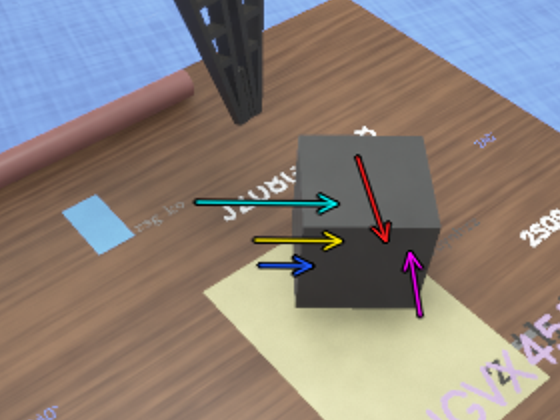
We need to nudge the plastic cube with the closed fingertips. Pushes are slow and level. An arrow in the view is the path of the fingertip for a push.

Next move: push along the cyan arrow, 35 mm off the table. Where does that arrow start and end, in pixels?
From (196, 202) to (335, 203)

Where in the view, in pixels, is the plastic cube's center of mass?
(357, 223)

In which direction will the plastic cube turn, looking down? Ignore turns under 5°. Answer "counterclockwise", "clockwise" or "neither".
clockwise
